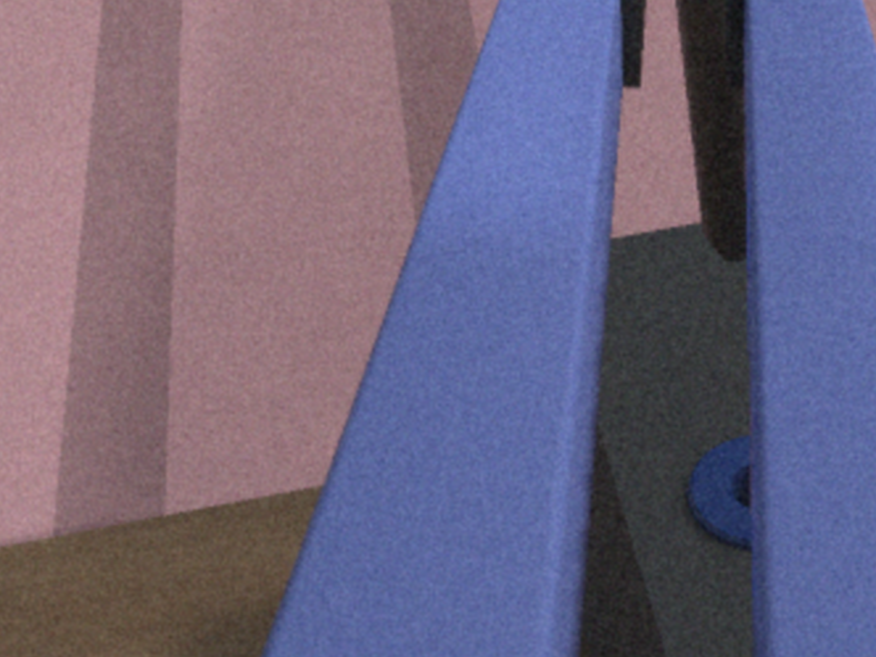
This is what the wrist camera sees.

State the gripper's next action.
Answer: Tilt the held object's rear end 5° right, pivoting on its leading end. Move the held object 2.5 mm right and 6.5 mm away from the camera. Then push it straight in.
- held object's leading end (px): (734, 253)
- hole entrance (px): (760, 486)
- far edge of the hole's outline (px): (760, 463)
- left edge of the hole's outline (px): (730, 485)
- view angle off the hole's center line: 43°
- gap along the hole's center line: 35.1 mm
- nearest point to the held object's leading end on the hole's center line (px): (763, 205)
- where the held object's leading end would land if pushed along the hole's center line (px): (733, 538)
